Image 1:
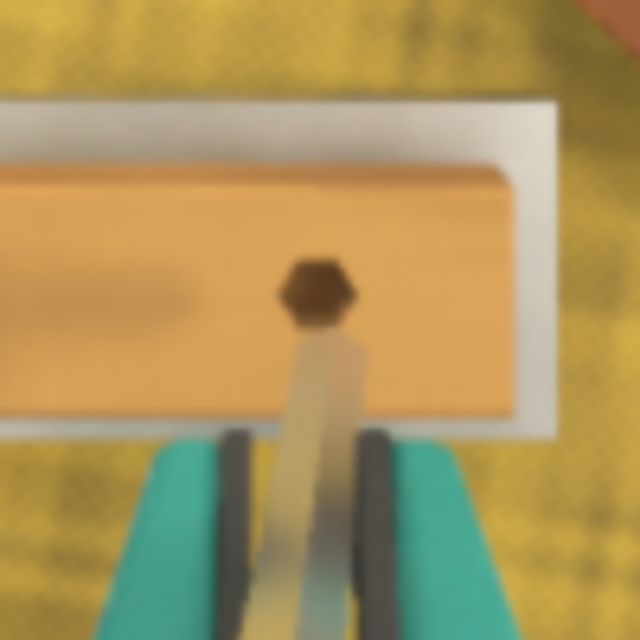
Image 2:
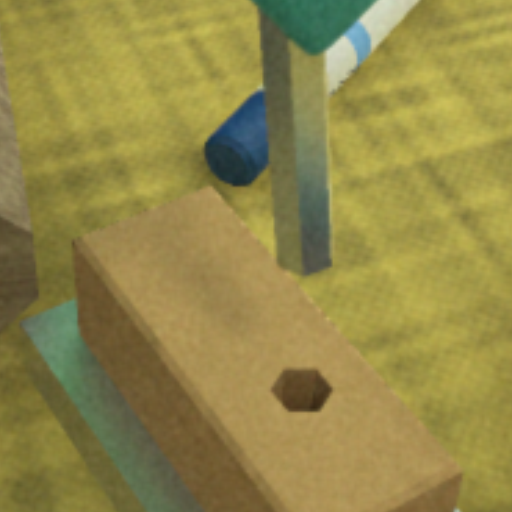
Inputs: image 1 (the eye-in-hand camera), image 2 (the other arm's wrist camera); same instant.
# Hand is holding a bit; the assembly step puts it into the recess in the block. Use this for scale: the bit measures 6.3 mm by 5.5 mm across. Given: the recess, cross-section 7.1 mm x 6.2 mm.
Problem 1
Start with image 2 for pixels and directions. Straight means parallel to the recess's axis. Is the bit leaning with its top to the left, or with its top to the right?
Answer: Top to the left
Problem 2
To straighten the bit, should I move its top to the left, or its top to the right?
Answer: Top to the right
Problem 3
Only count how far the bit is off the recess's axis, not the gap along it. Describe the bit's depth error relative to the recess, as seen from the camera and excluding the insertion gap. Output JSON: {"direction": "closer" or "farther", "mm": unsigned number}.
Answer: {"direction": "closer", "mm": 1}
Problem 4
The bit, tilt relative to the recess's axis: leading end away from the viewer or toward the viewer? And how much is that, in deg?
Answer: 0°
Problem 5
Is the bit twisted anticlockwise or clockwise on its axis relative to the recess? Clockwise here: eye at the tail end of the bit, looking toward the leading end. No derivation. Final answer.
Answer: Anticlockwise
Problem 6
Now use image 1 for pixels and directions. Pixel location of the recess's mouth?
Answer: (317, 294)
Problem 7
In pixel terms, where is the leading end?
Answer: (330, 363)
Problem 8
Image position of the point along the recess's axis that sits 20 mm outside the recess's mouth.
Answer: (323, 340)
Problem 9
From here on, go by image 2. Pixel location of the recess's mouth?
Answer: (301, 389)
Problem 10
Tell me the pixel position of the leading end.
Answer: (305, 257)
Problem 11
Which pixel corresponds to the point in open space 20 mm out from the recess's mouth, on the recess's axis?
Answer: (313, 262)
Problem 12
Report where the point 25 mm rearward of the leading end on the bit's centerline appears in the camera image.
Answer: (294, 55)
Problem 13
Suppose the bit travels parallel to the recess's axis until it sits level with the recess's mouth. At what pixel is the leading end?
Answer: (294, 397)
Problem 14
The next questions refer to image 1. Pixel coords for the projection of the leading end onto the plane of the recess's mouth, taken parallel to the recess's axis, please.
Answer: (322, 310)
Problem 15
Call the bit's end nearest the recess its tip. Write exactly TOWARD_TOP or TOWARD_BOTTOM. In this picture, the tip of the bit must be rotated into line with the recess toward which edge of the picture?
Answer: TOWARD_BOTTOM
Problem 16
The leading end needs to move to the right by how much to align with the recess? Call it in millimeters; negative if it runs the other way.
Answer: 0
